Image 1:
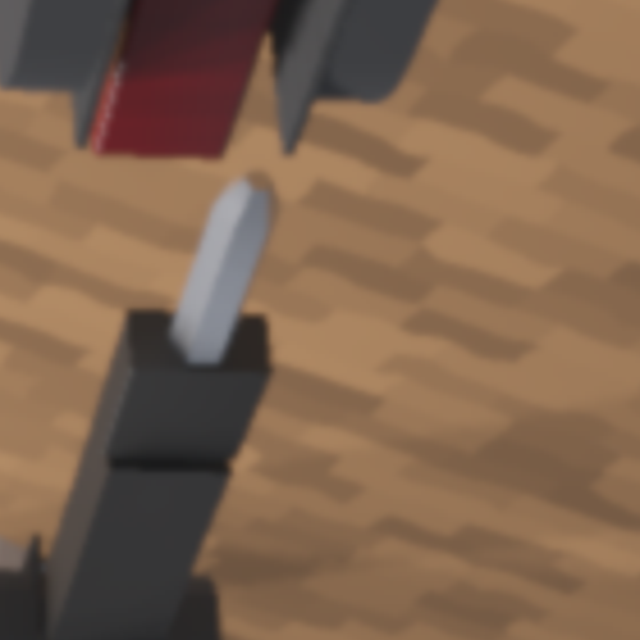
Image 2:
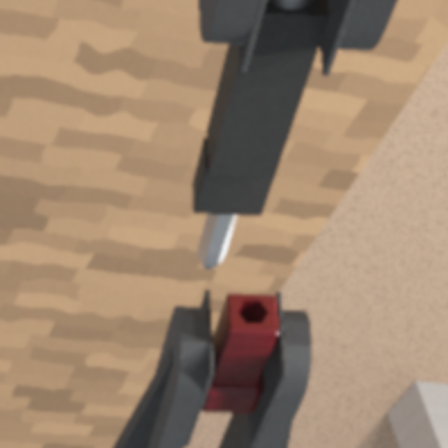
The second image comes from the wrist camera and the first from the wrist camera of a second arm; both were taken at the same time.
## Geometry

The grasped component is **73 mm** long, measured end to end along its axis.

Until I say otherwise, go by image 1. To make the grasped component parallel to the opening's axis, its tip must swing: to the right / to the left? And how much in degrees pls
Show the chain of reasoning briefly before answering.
Tip at [258, 179]
30 mm back along its center line: [150, 477]
If it were straight, that would be at [150, 477]
The difference has a component of 0.0 px to the left
At about 13.87 px/mm, that's 0.0 / 13.87 = 0.0 mm
Its tail end leans asin(0.0 / 30) = 0° that way
Answer: 0°

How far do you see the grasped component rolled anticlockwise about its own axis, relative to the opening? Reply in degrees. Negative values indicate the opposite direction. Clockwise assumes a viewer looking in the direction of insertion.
0

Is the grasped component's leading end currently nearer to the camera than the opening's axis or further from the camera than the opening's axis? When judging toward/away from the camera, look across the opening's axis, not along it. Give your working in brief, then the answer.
Image 1: tip at [258, 179], opening at [154, 116]
Image 2: tip at [207, 264], opening at [252, 311]
Let g be the gap along the axis, d the offset away from image 1's camera, and s the offset to the right in image 1
s ≈ 7.1 mm
In image 1 it looks 2.0 mm out along the axis: 0.72 g - 0.7 d + 0.02 s = 2.0
In image 2 it looks 4.3 mm out along the axis: 0.58 g + 0.63 d - 0.51 s = 4.3
Solving: g = 7.8 mm, d = 5.4 mm
Answer: Further
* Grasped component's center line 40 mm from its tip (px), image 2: [265, 67]
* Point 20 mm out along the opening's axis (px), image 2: [282, 231]
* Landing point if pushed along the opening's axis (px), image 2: [198, 294]
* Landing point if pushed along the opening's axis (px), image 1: [292, 84]
